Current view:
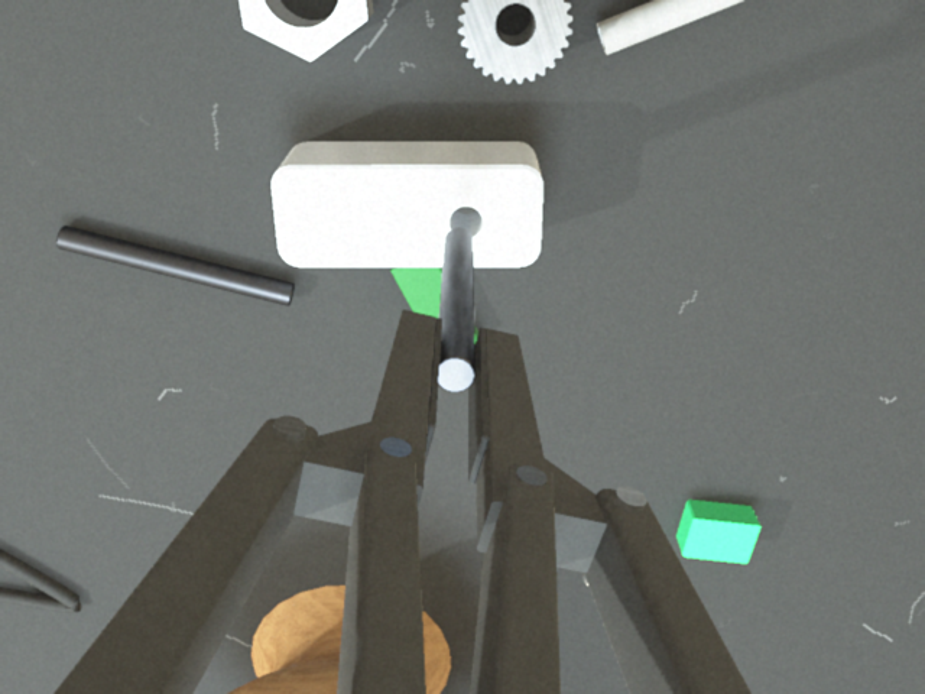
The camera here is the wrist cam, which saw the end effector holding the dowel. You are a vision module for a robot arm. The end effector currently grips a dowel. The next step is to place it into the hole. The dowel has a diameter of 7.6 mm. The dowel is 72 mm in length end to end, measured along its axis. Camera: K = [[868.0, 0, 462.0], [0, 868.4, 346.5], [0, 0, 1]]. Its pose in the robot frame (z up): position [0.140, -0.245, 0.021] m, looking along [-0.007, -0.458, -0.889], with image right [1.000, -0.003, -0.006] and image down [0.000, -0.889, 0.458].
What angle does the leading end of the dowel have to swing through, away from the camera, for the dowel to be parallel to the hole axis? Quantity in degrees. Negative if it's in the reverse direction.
0.0
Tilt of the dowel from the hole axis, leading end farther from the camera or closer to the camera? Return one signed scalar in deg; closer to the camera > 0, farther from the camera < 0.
0.0
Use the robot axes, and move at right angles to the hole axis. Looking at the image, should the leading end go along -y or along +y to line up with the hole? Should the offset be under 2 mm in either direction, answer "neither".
neither
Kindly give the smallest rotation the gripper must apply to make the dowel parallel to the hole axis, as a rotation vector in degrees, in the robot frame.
[0, 0, 0]
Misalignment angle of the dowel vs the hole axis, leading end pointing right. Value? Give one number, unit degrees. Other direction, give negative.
0.0
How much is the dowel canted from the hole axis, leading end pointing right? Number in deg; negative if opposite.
0.0
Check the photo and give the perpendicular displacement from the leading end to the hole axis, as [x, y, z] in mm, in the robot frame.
[1.8, -0.4, 0.0]
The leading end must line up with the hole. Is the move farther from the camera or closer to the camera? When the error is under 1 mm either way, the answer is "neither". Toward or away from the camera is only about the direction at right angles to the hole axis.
neither
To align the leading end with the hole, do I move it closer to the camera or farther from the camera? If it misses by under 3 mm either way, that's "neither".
neither
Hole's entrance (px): (466,222)
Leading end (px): (458,240)
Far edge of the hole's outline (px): (465,239)
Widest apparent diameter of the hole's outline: 35 px
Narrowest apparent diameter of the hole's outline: 33 px
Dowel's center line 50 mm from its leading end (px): (456,324)
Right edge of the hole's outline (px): (483,222)
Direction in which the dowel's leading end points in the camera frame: [0.01, -0.46, 0.89]
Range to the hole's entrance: 24.1 cm
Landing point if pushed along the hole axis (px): (459,221)
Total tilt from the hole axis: 0.0°
